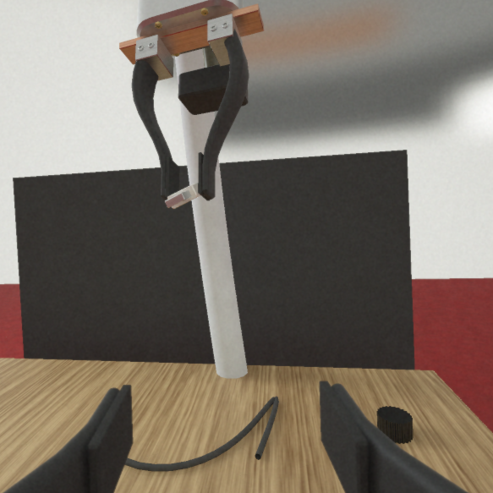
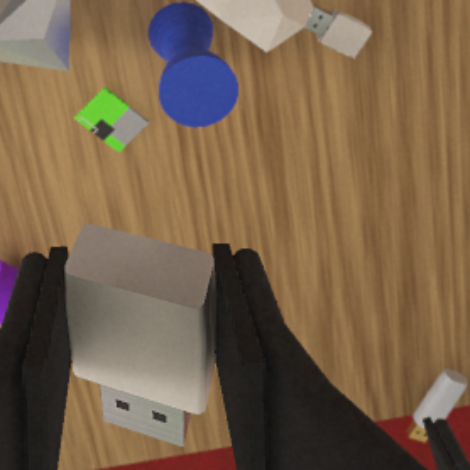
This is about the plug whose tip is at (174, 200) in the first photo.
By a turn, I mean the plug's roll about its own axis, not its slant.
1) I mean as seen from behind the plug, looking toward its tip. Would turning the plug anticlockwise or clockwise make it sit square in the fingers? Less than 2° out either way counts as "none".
anticlockwise

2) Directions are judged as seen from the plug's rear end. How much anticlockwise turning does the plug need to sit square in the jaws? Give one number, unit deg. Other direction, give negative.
18

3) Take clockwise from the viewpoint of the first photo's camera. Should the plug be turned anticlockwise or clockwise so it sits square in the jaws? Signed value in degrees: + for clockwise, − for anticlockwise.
18
